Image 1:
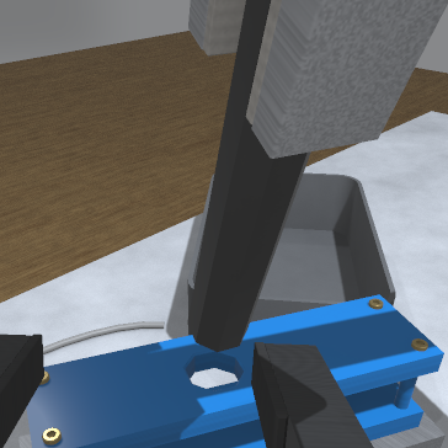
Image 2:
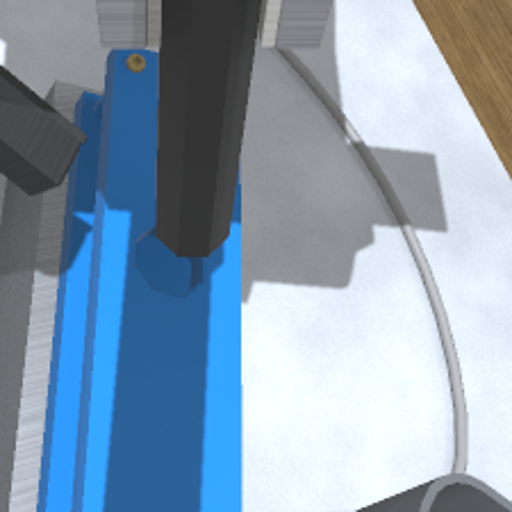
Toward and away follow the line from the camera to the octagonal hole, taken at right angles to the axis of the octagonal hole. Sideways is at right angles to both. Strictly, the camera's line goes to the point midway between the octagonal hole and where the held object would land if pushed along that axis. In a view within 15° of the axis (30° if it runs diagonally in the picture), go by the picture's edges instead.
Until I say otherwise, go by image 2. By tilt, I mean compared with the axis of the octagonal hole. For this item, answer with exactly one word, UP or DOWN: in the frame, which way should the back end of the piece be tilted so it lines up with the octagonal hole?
DOWN

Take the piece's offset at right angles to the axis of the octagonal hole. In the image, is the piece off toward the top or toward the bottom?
Top

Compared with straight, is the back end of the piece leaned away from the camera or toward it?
Toward the camera

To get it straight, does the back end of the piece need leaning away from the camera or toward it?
Away from the camera

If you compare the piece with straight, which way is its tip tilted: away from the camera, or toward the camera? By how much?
Away from the camera, 13 degrees

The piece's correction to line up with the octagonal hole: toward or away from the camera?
Away

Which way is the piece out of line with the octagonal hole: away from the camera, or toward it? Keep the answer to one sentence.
It is out of line toward the camera.

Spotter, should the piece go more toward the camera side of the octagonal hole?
No
